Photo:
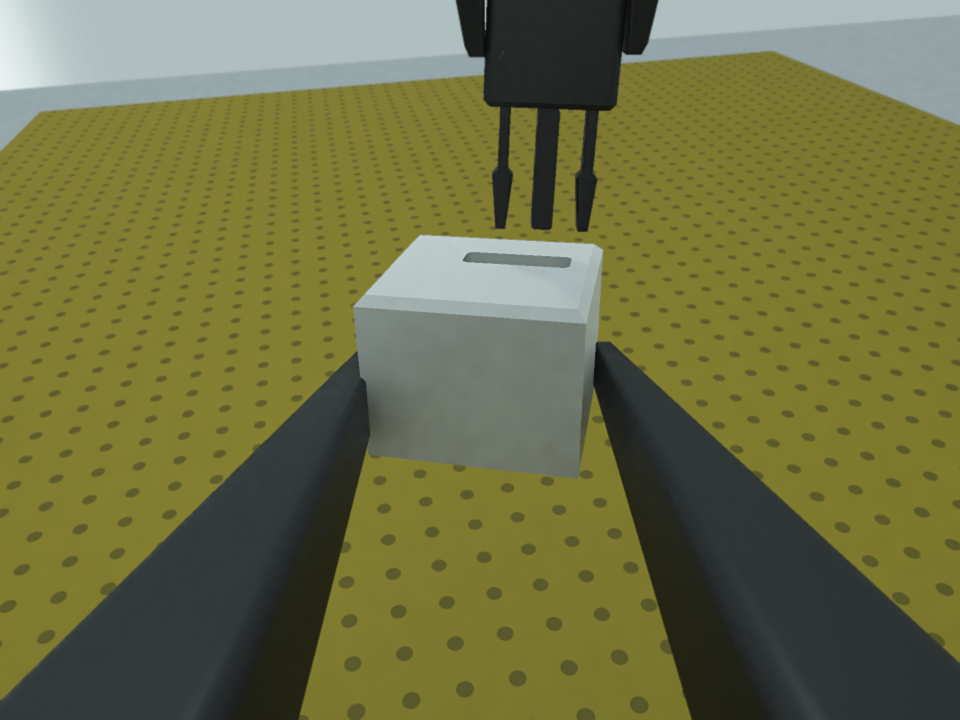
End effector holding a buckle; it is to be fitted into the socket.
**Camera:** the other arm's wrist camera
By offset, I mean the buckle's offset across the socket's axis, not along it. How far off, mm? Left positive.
-4.3 mm
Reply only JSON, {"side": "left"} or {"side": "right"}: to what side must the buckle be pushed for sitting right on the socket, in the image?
{"side": "left"}
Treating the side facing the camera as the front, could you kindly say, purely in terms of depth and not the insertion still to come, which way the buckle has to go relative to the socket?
Toward the front
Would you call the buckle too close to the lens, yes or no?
No
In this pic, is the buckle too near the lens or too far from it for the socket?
Too far
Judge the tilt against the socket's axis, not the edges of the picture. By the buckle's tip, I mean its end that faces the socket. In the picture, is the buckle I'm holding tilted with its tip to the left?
Yes
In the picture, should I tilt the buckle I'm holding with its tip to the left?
No
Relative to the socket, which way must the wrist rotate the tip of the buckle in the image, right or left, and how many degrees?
Right, 3 degrees
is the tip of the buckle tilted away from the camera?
no
